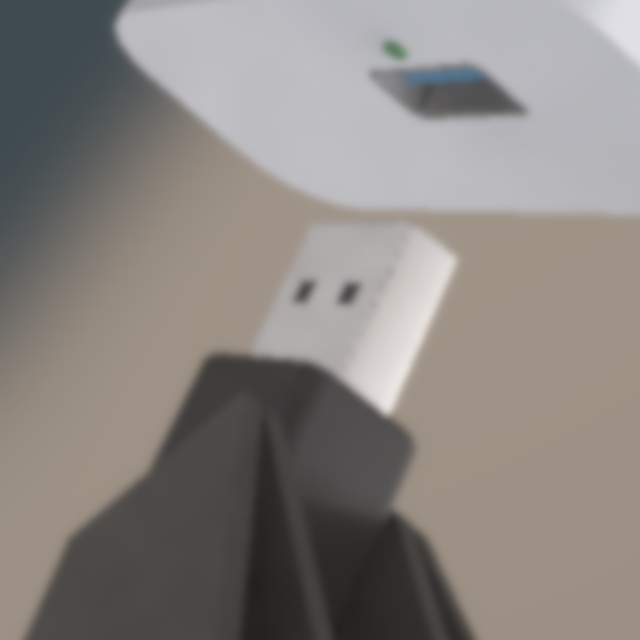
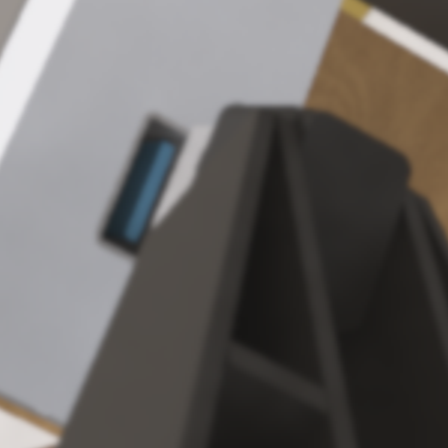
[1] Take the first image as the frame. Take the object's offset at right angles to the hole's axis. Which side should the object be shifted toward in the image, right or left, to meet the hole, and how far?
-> Left, 0.7 mm

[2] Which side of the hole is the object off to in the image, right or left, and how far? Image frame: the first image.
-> Right, 0.7 mm

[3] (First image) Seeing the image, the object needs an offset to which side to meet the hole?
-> The left

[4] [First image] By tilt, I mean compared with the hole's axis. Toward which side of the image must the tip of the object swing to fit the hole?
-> Right

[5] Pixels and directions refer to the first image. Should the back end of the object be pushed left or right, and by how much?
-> Left, 2°

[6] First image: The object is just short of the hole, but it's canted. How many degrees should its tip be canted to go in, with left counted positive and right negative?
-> -2°
